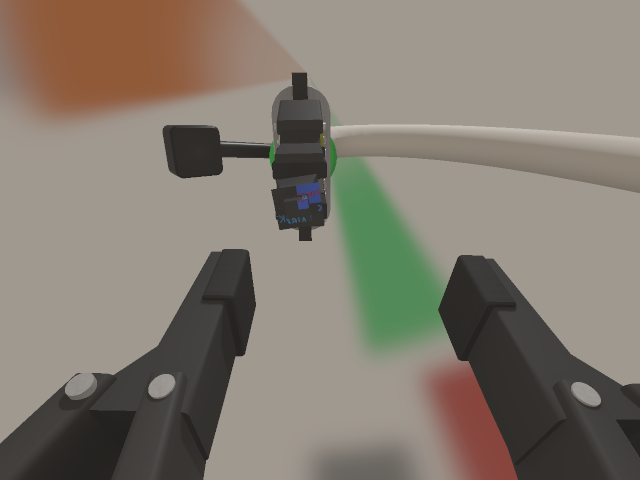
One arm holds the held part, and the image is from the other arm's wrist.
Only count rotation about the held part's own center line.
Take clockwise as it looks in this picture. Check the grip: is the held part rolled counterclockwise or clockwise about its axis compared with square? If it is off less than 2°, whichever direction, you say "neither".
Counterclockwise

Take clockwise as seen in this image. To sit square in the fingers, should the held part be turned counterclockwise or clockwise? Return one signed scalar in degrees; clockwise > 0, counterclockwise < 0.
+7

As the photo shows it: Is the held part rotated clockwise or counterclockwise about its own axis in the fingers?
Counterclockwise
